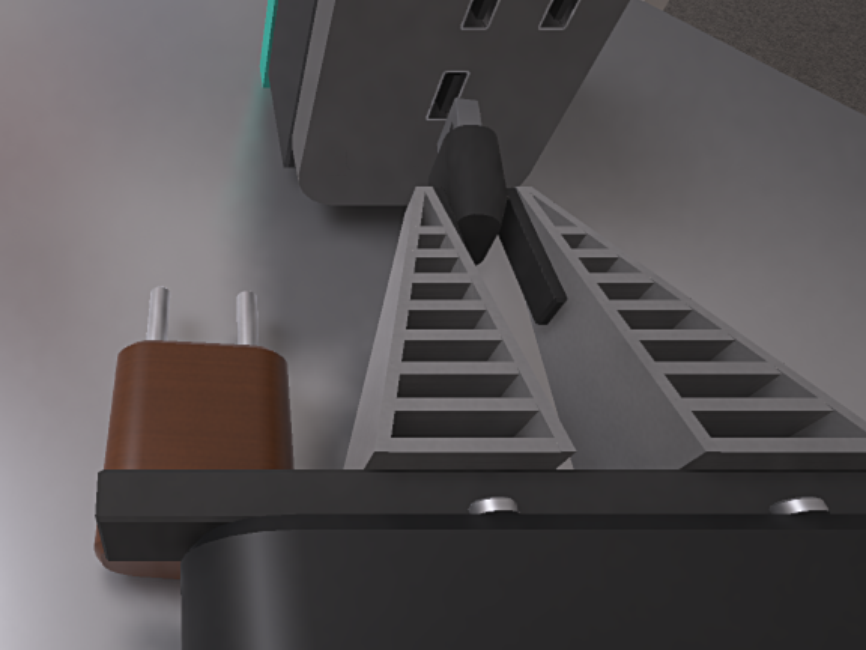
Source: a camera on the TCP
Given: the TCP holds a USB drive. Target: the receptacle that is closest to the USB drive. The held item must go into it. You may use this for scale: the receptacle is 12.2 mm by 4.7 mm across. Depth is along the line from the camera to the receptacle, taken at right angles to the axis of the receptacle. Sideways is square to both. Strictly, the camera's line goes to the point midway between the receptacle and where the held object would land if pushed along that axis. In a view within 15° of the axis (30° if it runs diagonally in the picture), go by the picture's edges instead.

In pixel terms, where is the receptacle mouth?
(447, 96)

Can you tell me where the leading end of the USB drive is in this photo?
(456, 123)

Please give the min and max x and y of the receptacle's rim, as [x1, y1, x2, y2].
[427, 72, 468, 118]

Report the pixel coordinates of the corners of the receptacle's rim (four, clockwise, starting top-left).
(445, 72), (468, 72), (448, 118), (427, 118)

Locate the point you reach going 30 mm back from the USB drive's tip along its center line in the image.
(468, 226)

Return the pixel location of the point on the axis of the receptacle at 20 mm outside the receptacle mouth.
(475, 160)

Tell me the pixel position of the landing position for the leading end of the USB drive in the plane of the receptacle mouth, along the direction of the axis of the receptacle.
(444, 94)

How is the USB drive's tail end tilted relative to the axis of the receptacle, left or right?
Left

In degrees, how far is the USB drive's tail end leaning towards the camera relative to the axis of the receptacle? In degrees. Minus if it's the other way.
+9

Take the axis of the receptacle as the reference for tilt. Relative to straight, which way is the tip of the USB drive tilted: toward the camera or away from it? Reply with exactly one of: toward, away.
away

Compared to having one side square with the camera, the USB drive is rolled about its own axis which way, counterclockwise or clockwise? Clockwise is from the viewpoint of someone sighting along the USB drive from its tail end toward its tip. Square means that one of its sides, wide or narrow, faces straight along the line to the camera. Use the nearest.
Clockwise
